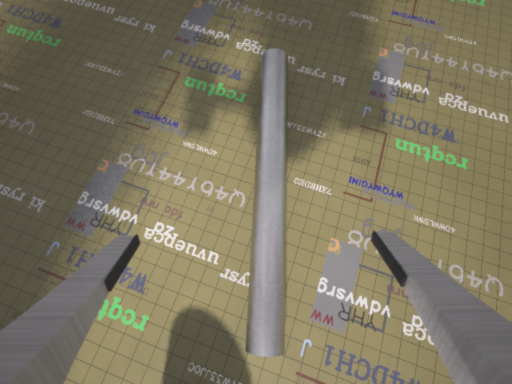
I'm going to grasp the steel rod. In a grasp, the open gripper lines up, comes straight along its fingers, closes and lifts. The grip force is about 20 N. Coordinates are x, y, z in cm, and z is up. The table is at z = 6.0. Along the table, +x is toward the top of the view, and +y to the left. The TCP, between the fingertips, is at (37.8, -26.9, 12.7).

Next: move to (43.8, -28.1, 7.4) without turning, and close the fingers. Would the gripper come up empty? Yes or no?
No

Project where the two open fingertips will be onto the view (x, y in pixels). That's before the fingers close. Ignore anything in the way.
(202, 161) and (343, 159)

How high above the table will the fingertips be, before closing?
1.4 cm

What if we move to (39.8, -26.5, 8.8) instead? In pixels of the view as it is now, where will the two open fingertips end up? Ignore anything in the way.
(165, 213) and (331, 211)

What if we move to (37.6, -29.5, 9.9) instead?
(212, 249) and (398, 246)

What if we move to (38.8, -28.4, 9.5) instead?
(194, 228) and (371, 226)
